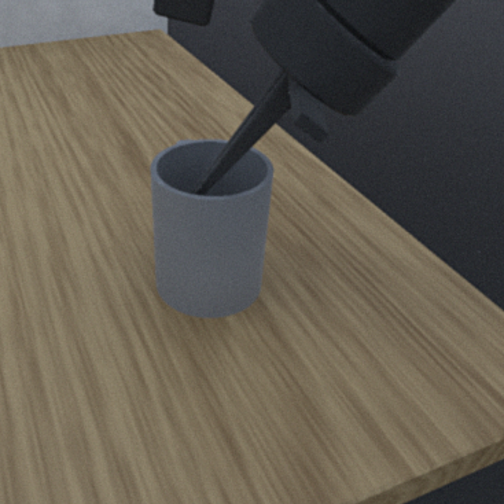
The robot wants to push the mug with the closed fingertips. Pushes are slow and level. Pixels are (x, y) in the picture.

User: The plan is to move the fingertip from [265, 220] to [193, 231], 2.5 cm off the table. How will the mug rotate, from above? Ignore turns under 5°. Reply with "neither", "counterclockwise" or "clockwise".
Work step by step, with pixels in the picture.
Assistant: In the picture, it goes mostly left.
The center of mass is at [207, 230]. Projected to the push's height, it's at [206, 248].
The push's line passes above the center of mass.
Pushing left, above the center of mass, turns it counterclockwise.
Answer: counterclockwise
